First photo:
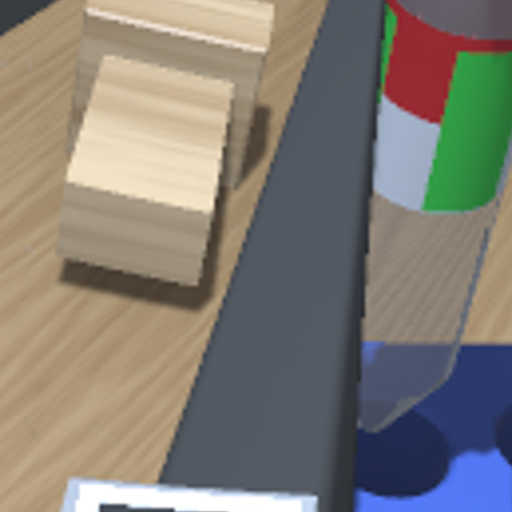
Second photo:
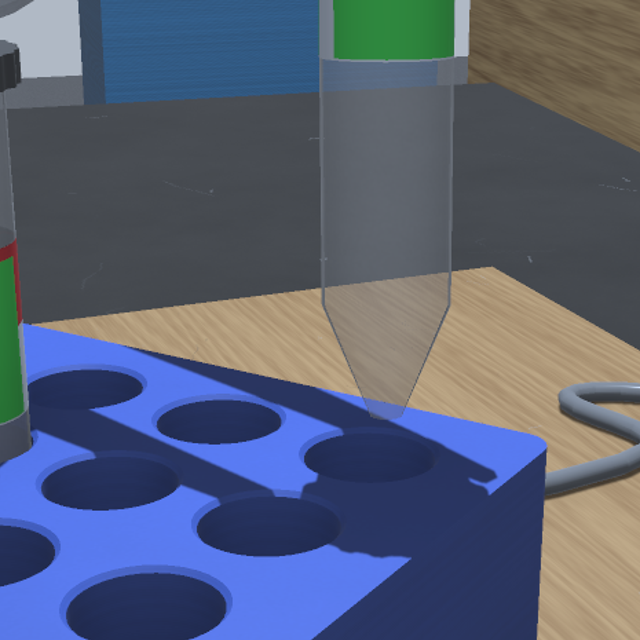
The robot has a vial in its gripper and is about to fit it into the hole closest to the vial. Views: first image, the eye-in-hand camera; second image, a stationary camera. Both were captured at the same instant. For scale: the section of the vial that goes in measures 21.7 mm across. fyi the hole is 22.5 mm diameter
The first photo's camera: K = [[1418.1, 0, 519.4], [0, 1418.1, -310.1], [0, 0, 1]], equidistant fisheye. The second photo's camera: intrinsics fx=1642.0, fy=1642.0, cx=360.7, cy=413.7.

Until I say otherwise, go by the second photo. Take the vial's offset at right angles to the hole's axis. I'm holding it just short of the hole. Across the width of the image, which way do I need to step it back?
To the left.

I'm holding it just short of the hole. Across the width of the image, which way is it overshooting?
To the right.

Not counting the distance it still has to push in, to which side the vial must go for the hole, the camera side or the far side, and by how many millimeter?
To the camera side, 3.1 mm.

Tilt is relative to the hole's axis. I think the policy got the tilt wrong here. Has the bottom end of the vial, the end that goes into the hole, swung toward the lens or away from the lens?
toward

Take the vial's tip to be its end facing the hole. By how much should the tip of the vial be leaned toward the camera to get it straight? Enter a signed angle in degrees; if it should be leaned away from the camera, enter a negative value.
-6°
